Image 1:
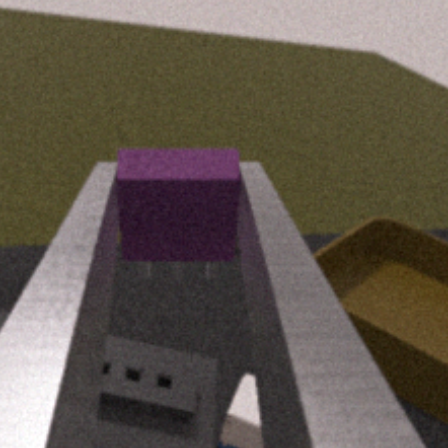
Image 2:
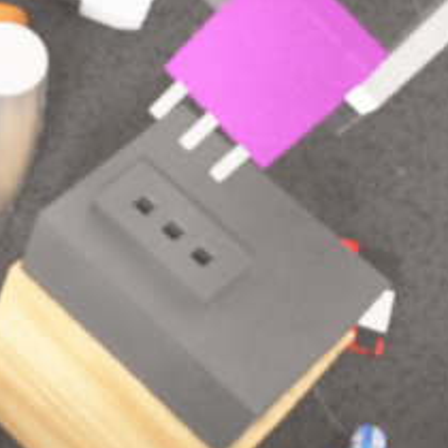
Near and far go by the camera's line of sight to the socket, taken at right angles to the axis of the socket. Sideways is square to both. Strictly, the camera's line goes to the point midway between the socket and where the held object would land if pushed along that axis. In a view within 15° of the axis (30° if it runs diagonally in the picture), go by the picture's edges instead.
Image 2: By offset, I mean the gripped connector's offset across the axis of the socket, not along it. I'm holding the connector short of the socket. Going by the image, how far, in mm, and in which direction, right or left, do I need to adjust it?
5.5 mm, right
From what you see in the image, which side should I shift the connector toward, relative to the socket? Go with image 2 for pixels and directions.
The right
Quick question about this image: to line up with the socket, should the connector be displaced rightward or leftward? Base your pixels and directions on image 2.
It should be displaced rightward.
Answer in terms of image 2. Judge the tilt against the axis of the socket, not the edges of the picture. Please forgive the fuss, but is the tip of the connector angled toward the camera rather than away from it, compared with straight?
Yes
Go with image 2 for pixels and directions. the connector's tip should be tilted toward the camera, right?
no
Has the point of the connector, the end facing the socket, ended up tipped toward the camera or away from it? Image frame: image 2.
Toward the camera
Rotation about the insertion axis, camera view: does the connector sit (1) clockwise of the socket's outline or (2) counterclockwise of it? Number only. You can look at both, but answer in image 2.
2
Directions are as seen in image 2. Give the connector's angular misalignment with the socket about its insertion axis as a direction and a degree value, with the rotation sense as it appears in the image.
anticlockwise 6 deg
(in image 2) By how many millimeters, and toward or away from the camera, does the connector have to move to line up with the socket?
3.0 mm away from the camera.
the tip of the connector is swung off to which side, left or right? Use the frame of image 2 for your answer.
left
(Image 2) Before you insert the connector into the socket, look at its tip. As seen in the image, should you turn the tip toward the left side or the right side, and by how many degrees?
The right side, 16 degrees
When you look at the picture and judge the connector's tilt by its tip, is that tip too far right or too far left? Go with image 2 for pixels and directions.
The tip is too far left.
